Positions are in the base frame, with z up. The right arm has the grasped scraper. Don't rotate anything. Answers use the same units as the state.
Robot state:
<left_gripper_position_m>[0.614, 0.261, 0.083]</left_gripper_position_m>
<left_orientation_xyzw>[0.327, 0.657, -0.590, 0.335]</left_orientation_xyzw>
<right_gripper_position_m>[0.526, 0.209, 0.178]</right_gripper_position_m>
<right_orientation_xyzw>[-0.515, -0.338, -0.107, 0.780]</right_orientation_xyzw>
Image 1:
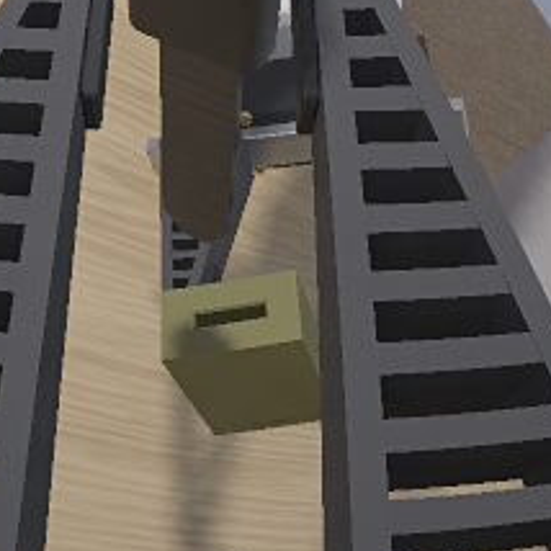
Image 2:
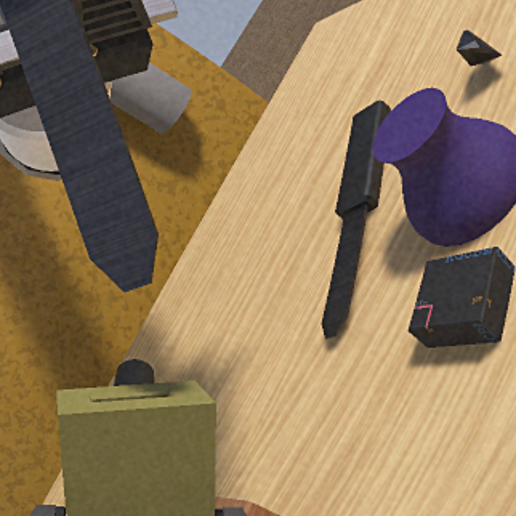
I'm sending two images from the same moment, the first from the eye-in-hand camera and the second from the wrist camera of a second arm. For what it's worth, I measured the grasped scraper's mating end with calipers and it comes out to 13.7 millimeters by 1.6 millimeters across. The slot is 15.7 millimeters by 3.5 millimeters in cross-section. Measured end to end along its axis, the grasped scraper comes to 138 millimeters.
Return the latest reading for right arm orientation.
[-0.515, -0.338, -0.107, 0.780]
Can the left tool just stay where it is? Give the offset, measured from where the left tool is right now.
[0.000, 0.000, 0.000]
